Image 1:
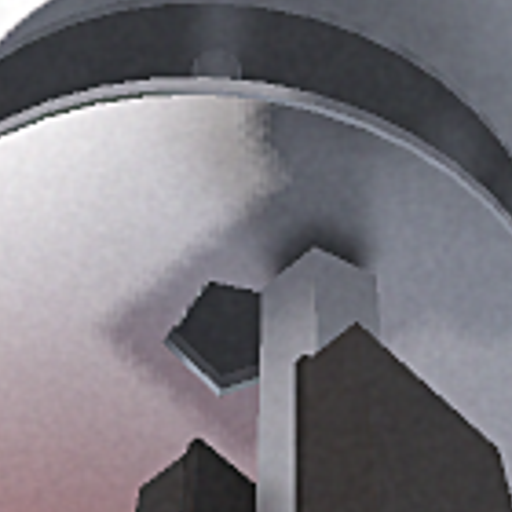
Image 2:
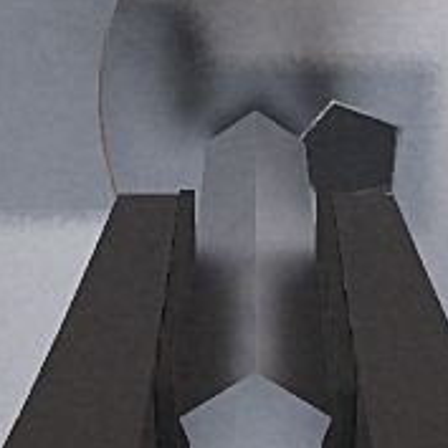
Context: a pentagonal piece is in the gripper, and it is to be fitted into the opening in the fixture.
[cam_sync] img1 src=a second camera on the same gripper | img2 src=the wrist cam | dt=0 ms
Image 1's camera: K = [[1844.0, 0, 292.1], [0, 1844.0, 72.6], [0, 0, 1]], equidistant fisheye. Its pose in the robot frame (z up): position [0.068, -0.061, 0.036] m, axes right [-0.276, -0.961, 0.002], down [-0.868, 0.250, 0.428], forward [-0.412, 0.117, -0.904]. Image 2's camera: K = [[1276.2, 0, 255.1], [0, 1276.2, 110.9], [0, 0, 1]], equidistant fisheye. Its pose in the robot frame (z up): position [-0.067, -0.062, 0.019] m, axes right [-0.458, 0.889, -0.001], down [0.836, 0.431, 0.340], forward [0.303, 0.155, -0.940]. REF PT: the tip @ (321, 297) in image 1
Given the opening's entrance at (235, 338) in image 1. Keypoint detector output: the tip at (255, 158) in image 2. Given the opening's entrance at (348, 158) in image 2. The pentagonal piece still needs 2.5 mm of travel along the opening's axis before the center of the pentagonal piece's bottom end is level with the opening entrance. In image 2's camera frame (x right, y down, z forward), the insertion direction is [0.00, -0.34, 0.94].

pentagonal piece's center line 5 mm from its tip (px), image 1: (322, 327)
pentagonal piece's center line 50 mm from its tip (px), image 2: (255, 417)
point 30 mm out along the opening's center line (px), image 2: (370, 285)
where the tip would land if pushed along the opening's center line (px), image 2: (255, 149)
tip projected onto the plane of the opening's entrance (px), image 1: (321, 283)
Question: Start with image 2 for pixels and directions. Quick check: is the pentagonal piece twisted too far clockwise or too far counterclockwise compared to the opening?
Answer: clockwise
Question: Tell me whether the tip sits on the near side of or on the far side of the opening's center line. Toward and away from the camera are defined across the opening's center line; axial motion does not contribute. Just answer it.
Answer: near side
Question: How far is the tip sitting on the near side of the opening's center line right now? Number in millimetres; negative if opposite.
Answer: 2
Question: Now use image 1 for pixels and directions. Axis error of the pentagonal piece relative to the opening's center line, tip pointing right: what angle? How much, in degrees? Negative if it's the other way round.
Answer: 0
